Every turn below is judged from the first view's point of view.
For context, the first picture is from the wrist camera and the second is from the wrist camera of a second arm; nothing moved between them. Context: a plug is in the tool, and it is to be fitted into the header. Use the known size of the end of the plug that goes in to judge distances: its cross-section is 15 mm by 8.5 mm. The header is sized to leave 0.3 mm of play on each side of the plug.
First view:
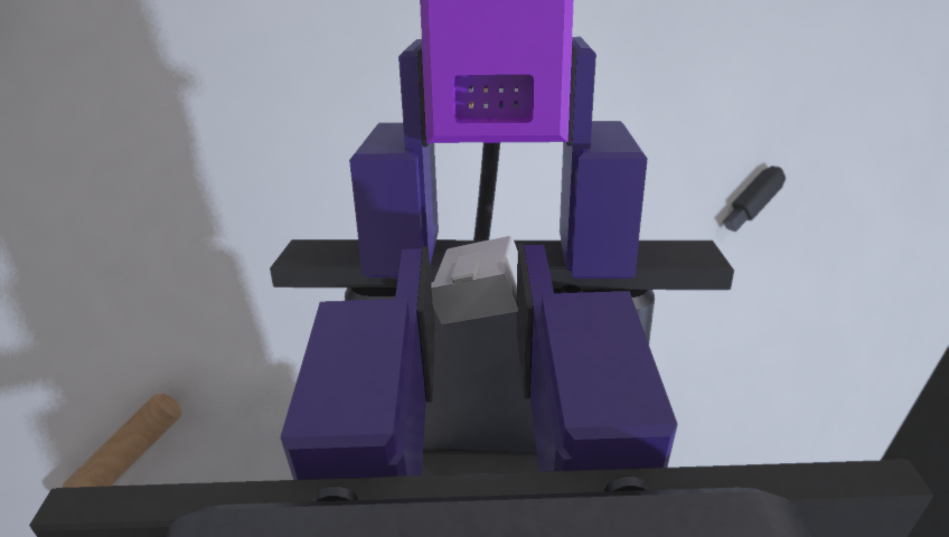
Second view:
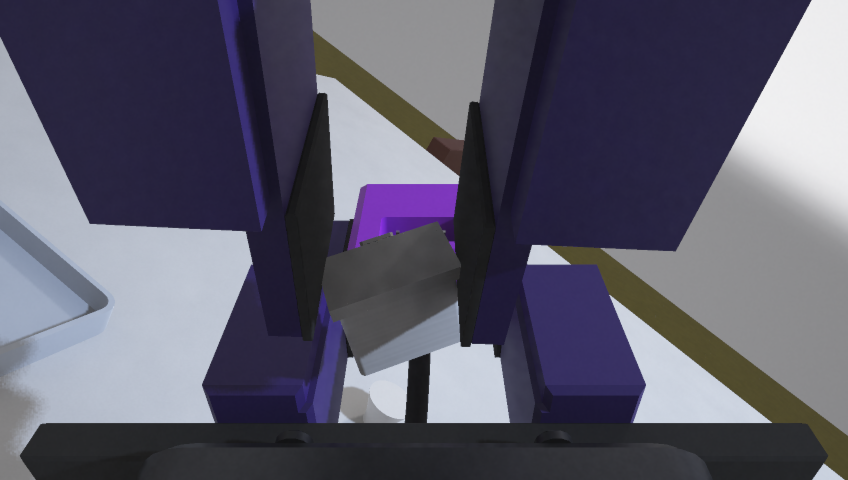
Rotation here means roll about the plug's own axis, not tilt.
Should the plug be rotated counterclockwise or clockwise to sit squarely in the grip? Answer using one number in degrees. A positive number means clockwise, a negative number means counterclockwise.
18
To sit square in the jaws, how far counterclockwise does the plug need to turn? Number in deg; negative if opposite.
-18
